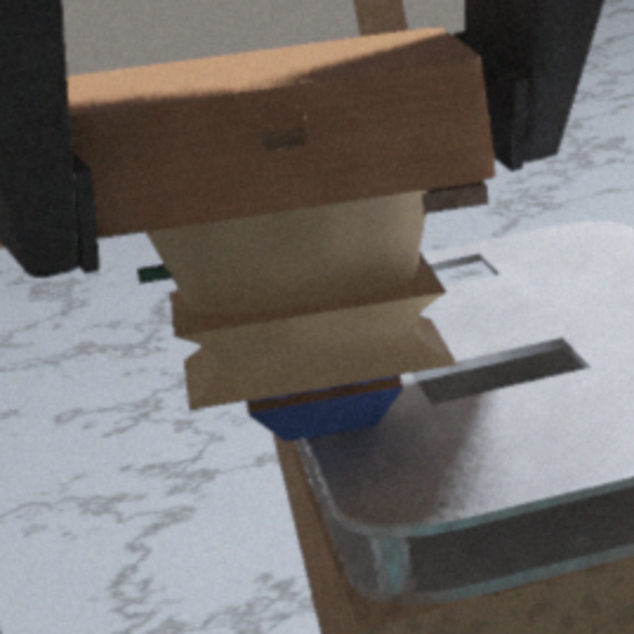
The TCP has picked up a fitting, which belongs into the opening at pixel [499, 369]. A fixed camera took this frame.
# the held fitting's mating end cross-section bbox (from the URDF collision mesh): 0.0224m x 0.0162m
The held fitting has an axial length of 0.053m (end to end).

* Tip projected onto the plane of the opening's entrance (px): (328, 427)
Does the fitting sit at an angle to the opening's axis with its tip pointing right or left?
Left
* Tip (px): (327, 424)
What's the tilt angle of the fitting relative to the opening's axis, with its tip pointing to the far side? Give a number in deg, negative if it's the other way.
-0.1
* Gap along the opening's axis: 0.5 mm
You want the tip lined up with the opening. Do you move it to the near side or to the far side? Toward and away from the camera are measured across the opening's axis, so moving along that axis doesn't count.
Far side
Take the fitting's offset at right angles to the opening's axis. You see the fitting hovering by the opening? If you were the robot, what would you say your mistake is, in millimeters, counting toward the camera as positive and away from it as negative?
+12.0 mm
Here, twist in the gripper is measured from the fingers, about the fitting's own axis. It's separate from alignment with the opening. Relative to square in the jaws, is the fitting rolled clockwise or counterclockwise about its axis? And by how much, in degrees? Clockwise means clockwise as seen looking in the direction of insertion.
Clockwise, 21.6 degrees
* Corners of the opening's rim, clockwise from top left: (410, 371), (562, 337), (592, 367), (431, 405)
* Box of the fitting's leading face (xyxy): [280, 407, 376, 442]
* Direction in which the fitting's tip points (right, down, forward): [0.10, 0.92, 0.38]
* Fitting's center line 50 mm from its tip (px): (268, 89)
